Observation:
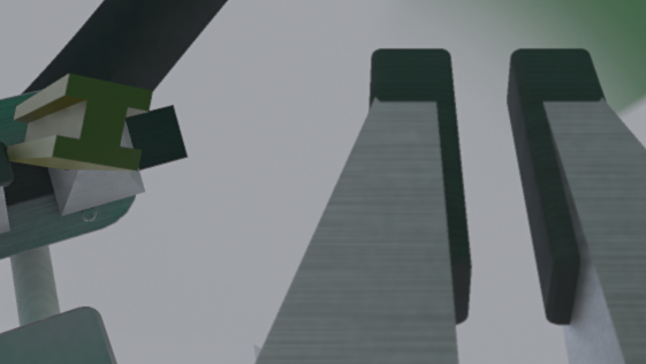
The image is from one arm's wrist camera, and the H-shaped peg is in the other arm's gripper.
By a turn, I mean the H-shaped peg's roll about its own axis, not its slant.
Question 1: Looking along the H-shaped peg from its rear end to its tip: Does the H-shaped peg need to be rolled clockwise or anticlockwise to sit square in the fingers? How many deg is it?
26° clockwise

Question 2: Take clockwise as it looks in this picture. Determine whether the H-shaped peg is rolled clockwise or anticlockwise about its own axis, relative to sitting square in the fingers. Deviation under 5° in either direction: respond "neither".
clockwise

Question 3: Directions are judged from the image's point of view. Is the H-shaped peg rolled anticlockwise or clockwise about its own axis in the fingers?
clockwise

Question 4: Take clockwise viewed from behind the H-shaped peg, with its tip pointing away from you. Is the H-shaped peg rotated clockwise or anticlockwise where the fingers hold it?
anticlockwise
